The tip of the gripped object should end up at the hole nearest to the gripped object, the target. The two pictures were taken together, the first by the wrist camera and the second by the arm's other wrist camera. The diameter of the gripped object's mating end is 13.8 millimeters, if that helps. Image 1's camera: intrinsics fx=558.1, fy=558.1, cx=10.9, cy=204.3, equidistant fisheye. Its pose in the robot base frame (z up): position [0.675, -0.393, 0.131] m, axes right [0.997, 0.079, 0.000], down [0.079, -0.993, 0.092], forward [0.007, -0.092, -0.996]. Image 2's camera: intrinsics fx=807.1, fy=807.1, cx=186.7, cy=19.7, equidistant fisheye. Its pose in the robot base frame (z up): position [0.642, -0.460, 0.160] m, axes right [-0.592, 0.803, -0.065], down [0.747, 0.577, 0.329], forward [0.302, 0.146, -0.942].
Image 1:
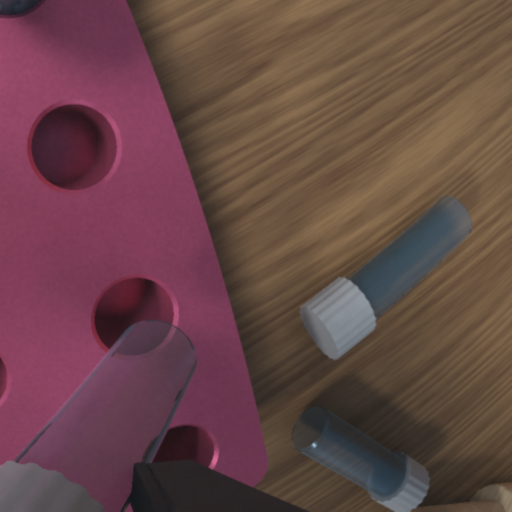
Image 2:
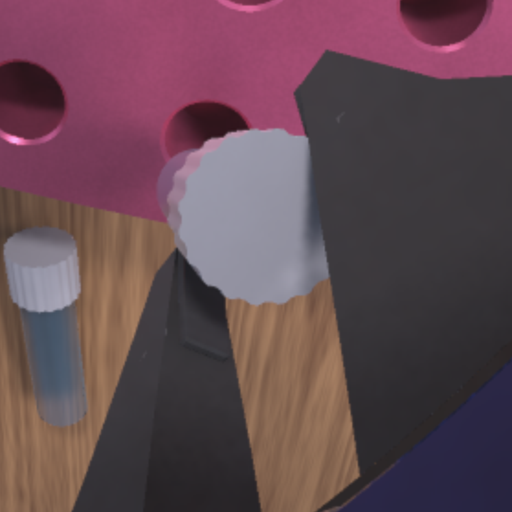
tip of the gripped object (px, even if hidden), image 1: [157, 355]
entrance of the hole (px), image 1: [135, 318]
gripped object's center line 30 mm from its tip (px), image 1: [89, 459]
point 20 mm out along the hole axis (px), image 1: [161, 354]
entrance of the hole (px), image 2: [207, 142]
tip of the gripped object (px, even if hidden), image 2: [198, 190]
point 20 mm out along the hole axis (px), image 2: [202, 200]
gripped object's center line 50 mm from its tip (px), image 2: [255, 212]
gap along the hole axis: 18.0 mm
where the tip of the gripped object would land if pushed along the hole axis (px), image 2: [203, 139]
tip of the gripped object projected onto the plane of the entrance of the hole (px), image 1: [134, 323]
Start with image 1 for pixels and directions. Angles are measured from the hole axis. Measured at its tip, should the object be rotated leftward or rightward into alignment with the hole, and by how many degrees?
Leftward, 29°
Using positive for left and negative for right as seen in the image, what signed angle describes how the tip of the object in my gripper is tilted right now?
-29°
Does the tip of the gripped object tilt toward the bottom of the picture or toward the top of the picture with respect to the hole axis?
up
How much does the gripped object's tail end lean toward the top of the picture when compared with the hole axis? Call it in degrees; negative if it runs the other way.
-6
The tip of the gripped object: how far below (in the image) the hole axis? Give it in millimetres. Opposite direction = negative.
1.0
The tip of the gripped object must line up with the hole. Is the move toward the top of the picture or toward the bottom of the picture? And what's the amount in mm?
up, 1.0 mm
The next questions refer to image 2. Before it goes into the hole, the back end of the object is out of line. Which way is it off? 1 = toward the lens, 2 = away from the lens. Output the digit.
1
